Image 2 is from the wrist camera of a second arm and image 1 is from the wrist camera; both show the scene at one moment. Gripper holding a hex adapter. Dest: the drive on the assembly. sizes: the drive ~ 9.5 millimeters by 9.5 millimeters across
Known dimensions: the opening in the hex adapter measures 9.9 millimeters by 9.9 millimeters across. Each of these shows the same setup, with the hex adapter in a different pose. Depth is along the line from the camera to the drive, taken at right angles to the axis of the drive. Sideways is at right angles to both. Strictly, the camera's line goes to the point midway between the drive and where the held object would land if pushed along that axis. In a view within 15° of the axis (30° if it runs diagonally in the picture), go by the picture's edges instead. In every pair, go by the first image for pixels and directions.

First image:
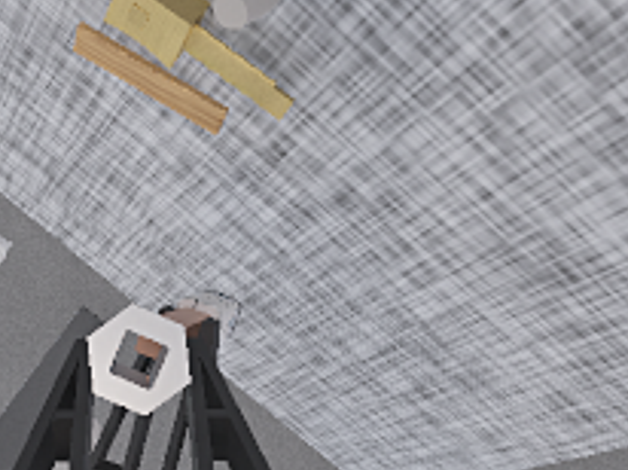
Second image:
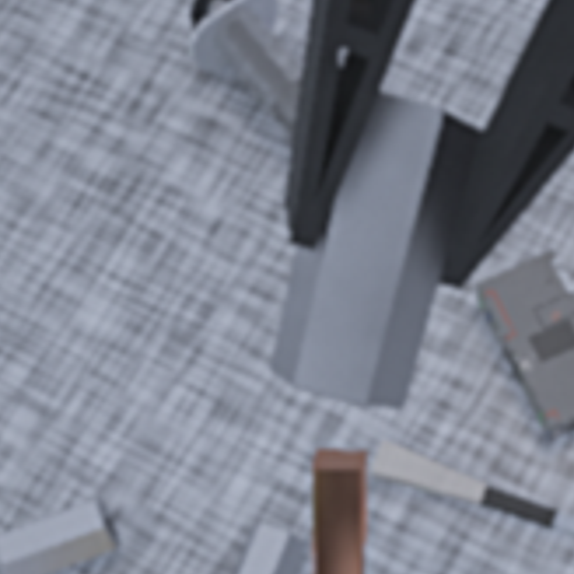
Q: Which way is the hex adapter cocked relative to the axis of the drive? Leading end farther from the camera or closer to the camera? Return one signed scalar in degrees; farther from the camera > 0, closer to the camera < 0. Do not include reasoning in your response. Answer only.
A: 17

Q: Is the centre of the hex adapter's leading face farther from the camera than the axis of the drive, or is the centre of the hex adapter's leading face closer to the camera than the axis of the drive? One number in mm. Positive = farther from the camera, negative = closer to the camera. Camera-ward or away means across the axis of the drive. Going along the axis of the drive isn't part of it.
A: 1

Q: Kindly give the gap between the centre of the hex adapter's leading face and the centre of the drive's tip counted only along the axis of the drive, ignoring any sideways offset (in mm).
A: 13

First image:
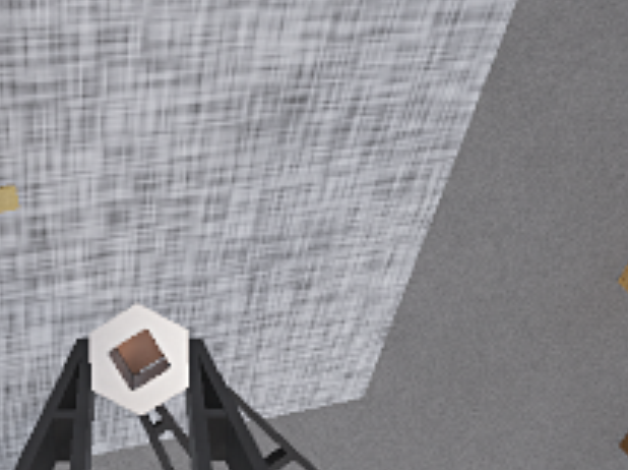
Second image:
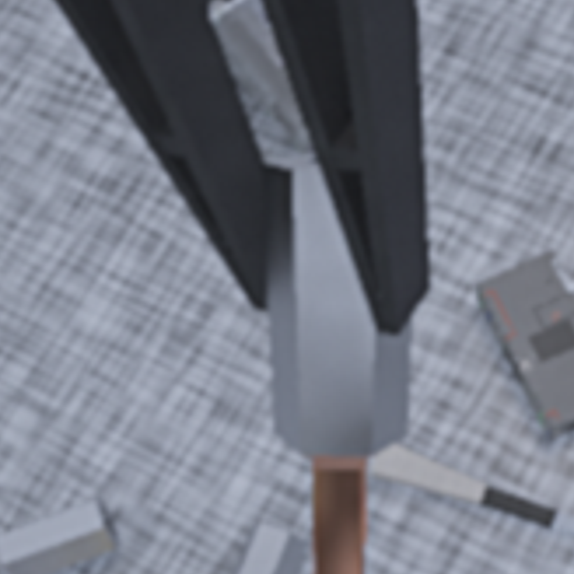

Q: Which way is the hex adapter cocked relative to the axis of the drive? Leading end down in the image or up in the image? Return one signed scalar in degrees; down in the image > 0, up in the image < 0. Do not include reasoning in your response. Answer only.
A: 0

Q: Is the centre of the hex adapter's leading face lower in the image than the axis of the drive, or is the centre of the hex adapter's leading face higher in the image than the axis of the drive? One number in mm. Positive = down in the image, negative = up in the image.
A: 0

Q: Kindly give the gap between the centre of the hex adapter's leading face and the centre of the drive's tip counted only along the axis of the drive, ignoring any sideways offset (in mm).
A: 4

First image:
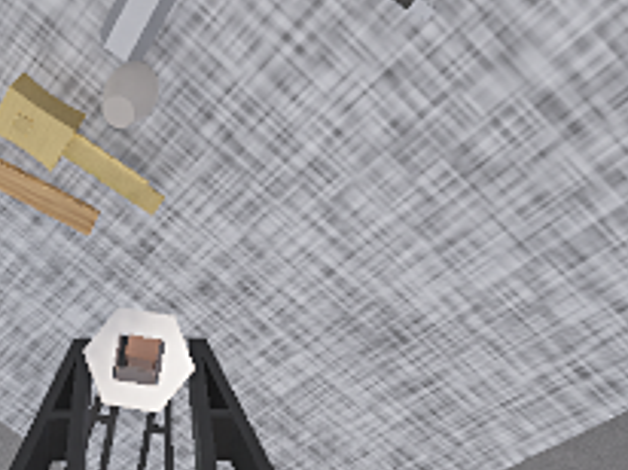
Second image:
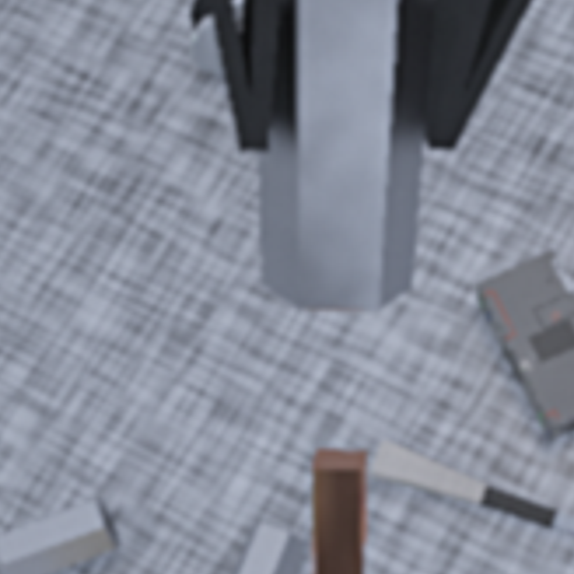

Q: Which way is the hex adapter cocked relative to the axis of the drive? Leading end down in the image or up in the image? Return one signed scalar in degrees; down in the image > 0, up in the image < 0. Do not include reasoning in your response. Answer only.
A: -7

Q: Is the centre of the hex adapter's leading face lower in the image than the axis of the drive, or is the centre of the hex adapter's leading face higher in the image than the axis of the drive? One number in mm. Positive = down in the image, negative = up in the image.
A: 5

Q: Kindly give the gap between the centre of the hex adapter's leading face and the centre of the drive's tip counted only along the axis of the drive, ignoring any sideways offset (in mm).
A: 30

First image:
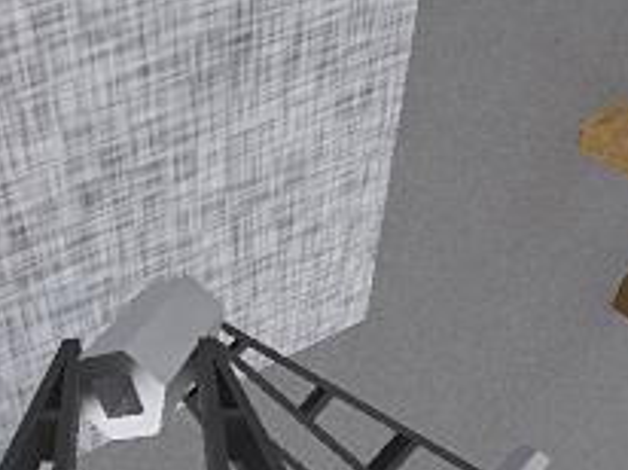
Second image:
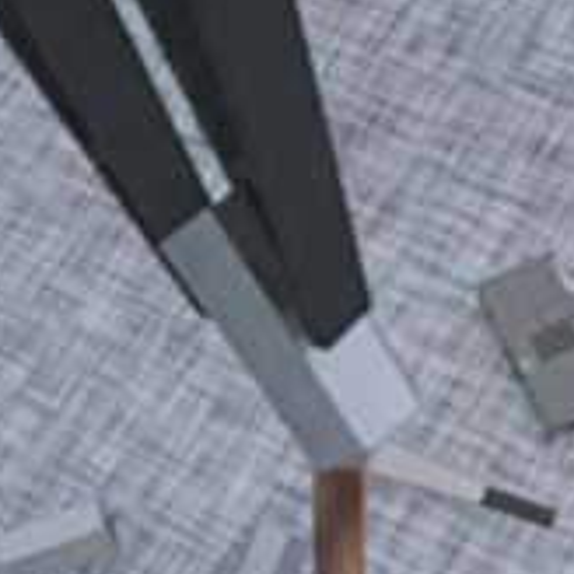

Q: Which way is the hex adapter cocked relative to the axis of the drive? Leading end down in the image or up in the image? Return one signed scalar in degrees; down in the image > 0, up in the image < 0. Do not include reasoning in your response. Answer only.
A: -23

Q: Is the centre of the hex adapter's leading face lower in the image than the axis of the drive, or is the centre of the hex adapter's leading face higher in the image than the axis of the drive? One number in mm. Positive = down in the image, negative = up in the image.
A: -3

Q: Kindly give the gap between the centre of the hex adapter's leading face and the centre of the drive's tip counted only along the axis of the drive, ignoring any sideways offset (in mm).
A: 6

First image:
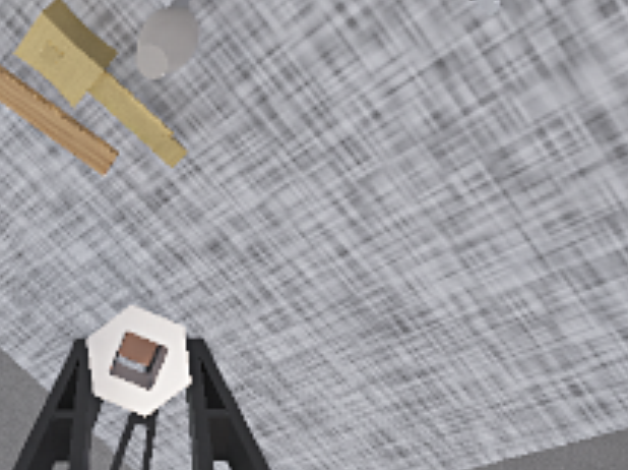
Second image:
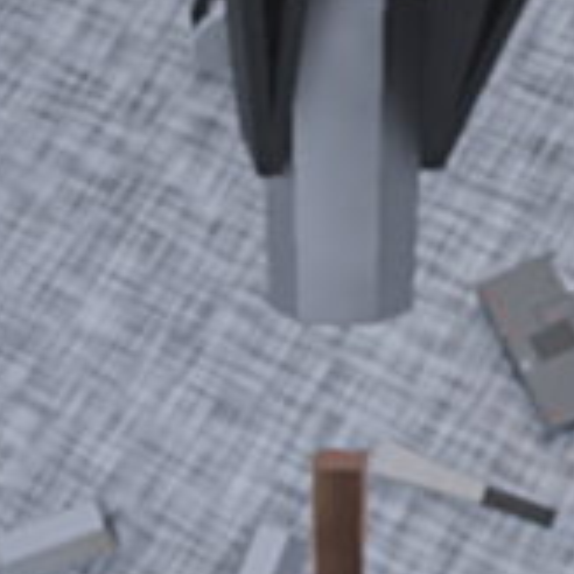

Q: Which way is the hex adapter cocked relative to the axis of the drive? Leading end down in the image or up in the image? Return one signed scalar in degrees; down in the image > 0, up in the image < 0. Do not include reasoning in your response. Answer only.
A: 0

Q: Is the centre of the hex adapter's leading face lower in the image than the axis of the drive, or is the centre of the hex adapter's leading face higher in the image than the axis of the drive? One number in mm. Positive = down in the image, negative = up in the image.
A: 0

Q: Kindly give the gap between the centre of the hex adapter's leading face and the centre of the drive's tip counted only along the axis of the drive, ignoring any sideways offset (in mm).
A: 25
